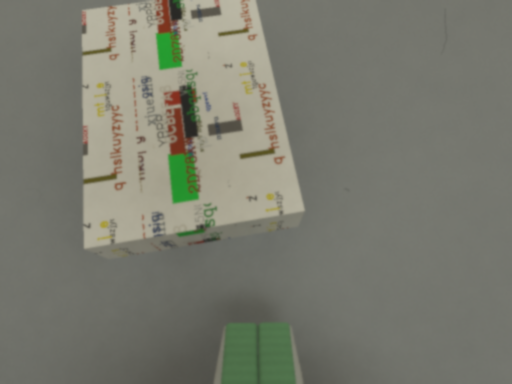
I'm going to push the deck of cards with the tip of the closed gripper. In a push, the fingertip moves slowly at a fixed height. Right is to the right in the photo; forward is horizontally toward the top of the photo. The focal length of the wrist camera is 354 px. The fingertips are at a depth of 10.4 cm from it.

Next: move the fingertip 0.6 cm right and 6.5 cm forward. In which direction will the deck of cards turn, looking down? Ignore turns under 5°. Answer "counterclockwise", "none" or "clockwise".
counterclockwise
